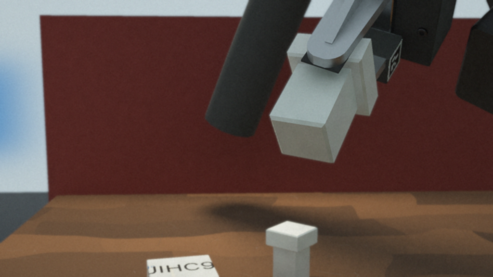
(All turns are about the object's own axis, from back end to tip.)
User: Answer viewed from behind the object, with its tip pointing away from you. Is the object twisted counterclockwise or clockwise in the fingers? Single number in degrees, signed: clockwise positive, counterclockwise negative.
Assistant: 9
